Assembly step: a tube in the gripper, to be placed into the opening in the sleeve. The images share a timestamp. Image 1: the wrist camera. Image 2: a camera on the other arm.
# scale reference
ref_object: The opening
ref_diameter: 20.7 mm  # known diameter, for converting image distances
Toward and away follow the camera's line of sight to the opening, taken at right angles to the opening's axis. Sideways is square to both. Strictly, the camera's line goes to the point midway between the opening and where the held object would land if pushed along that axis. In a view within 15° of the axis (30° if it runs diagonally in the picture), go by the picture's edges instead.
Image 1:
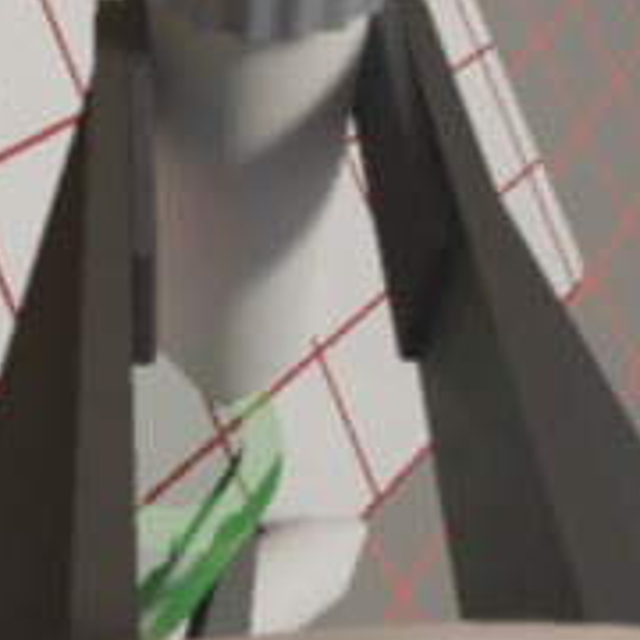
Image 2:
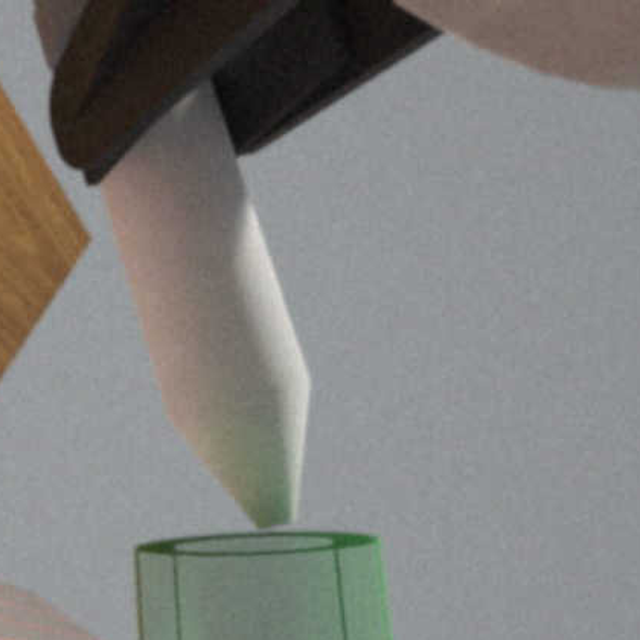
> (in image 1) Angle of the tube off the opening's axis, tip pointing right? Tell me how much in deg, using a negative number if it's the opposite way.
13

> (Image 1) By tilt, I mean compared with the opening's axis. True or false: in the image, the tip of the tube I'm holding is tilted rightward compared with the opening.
True

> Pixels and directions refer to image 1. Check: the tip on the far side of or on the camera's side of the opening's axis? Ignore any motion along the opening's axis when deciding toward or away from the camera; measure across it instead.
far side

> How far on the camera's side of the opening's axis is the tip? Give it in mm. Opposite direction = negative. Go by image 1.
-7.1
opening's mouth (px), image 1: x=165, y=425
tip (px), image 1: x=223, y=389
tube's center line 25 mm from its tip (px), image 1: x=233, y=277
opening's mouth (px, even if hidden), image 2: x=252, y=545
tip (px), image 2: x=277, y=526
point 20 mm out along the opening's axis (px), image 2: x=240, y=397
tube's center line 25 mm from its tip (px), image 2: x=224, y=355
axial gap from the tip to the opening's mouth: 3.2 mm
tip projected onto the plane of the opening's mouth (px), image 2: x=279, y=549
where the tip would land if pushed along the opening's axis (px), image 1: x=216, y=400
